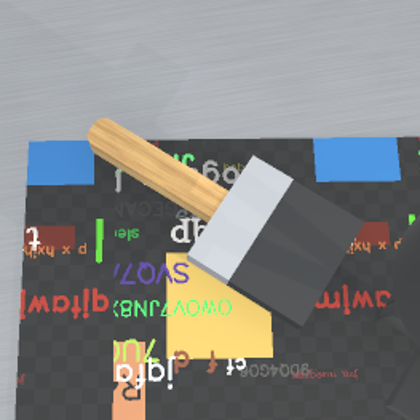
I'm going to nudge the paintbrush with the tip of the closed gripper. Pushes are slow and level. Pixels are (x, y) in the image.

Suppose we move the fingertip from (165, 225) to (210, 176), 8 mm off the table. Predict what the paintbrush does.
It slides, and turns clockwise by about 25° (seen from above).
